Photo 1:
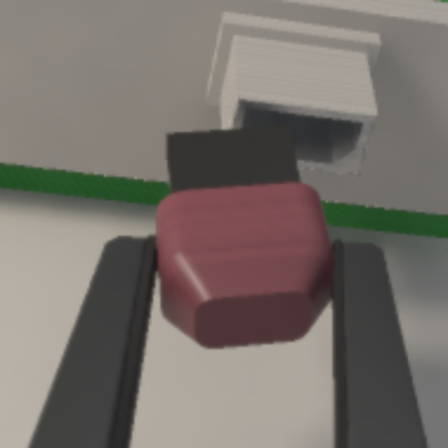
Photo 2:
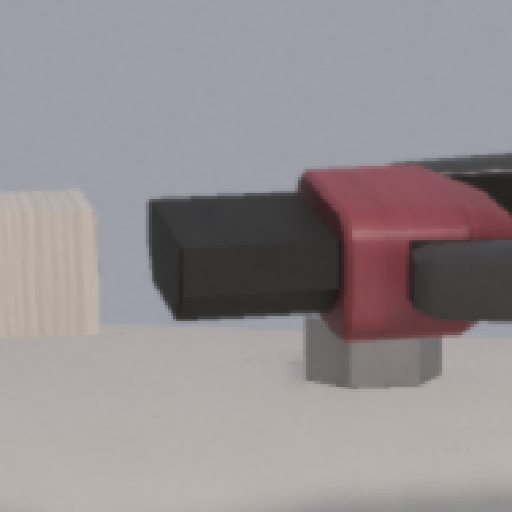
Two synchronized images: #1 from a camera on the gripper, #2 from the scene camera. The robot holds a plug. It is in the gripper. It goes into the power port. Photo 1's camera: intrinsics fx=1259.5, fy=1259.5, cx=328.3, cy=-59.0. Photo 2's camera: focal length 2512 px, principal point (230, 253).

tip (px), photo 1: (227, 150)
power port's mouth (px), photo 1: (299, 137)
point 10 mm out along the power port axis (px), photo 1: (303, 180)
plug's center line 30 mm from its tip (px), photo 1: (250, 303)
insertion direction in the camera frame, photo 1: [-0.08, -0.48, 0.87]
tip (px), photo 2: (163, 262)
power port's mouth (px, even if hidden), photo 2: (91, 259)
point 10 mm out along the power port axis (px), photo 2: (191, 255)
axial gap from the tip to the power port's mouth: 6.1 mm
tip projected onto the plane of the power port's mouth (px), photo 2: (98, 265)
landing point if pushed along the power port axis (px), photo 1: (226, 124)
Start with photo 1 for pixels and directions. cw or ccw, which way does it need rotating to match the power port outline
cw
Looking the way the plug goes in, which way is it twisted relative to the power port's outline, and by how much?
Counterclockwise, 10°
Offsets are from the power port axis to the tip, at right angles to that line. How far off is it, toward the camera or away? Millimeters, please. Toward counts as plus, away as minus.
+3.4 mm
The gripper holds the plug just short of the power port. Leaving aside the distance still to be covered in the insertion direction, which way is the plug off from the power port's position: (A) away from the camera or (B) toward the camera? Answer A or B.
B
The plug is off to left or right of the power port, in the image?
Left
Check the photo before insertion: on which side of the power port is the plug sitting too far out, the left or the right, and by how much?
The left, 10.5 mm
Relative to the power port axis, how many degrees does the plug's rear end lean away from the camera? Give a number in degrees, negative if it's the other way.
1
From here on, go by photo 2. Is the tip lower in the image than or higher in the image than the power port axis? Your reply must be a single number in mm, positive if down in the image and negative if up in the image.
0.6
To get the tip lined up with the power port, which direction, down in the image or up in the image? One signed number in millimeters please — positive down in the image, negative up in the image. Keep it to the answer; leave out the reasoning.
-0.6
